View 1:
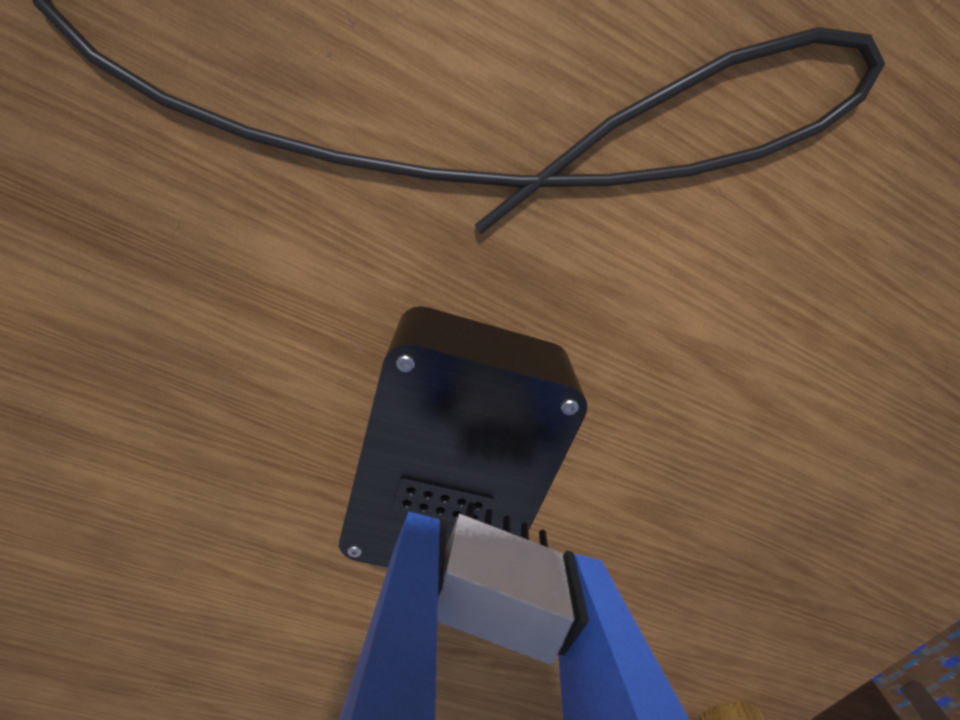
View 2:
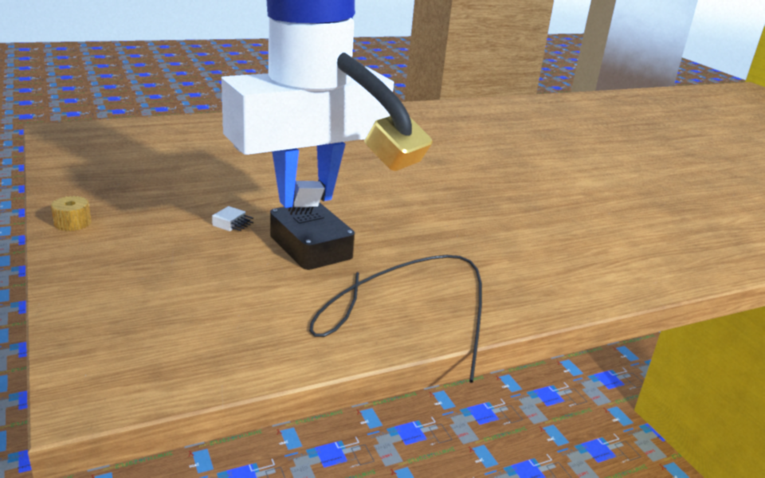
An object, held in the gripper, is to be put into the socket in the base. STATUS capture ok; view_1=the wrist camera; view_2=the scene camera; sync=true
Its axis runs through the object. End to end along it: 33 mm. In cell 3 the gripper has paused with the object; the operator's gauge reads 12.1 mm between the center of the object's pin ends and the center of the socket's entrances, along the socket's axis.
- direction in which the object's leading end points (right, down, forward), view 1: [0.06, -0.16, 0.98]
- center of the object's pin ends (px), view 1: [503, 527]

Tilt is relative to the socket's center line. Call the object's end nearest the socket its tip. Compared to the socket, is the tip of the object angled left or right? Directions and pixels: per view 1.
Right.

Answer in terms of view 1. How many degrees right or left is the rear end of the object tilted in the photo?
5° left.
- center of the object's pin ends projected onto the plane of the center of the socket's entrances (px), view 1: [501, 494]
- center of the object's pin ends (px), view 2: [299, 212]
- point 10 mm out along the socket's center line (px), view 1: [440, 532]

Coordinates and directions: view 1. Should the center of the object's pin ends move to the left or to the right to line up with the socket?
left
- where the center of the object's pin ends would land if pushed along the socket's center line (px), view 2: [299, 223]
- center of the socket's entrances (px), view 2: [309, 216]

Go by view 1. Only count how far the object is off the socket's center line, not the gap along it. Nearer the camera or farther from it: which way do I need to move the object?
Farther from it.

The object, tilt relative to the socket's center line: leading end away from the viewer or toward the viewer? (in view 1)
away

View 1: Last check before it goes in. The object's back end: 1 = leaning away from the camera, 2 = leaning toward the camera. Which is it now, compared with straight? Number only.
2
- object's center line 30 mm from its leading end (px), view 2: [308, 187]
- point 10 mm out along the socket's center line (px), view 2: [309, 207]
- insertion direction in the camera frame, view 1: [-0.02, -0.44, 0.90]
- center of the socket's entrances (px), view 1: [442, 504]

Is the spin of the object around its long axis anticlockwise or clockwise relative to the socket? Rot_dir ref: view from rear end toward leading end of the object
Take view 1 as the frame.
clockwise

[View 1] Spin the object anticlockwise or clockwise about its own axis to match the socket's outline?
anticlockwise

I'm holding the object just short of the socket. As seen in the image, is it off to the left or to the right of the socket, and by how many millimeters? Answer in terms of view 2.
To the left, 9 mm

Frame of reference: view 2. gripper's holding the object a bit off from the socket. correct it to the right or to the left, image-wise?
to the right

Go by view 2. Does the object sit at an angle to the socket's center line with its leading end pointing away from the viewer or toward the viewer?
away

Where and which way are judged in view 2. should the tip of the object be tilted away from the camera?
no
